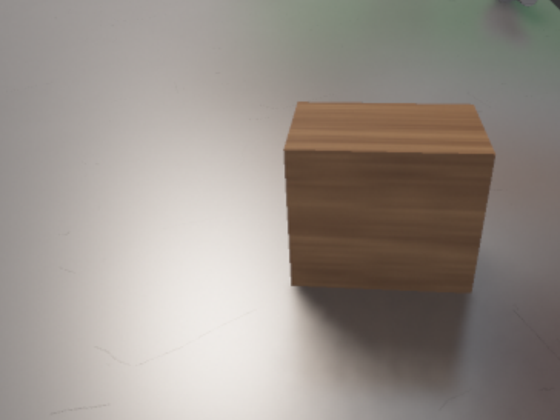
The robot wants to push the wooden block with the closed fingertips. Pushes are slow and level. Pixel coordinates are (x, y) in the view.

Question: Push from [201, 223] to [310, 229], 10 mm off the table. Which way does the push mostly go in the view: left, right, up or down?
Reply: right

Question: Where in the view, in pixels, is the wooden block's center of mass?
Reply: [382, 195]

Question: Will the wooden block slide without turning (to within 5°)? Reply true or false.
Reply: true
